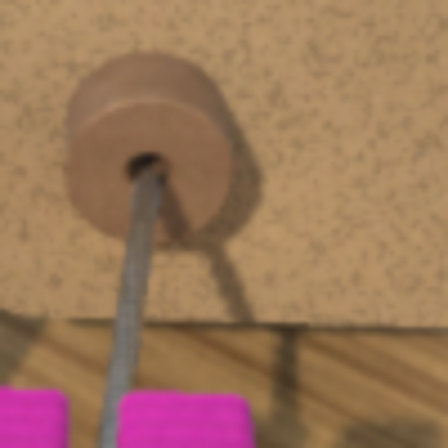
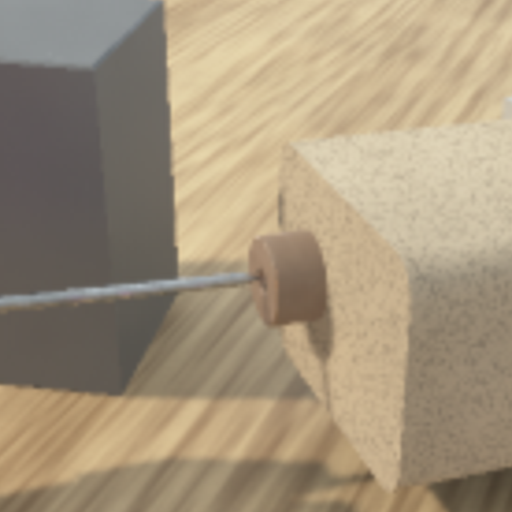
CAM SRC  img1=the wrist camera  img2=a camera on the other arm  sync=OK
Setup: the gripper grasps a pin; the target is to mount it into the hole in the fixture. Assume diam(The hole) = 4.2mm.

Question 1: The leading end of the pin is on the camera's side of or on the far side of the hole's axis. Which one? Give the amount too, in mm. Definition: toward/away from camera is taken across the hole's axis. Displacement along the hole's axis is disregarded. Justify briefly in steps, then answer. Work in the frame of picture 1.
Picture 1: leading end at [150, 166], hole at [149, 174]
Picture 2: leading end at [261, 277], hole at [261, 282]
Let g be the gap along the axis, d the offset away from picture 1's camera, and s the offset to the right in picture 1
s ≈ 0.1 mm
In picture 1 it looks -0.8 mm out along the axis: 0.52 g + 0.86 d = -0.8
In picture 2 it looks 0.0 mm out along the axis: 0.96 g + 0.12 d - 0.26 s = 0.0
Solving: g = 0.2 mm, d = -1.0 mm
So: 1.0 mm to the camera's side
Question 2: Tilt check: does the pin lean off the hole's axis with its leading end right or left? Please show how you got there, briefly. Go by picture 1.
Leading end at [150, 166]
30 mm back along its center line: [125, 351]
If it were straight, that would be at [154, 352]
The difference has a component of 29.8 px left
At about 11.99 px/mm, that's 29.8 / 11.99 = 2.5 mm
Its tail end leans asin(2.5 / 30) = 5° that way, so its leading end points right
So: Right
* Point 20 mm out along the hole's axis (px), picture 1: [151, 291]
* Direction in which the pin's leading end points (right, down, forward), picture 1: [0.11, -0.40, 0.91]
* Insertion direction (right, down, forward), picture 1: [0.03, -0.40, 0.92]
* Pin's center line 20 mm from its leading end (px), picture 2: [152, 288]
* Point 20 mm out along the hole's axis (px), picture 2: [156, 297]
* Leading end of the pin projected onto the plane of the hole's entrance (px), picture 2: [262, 277]
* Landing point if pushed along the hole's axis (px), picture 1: [150, 165]
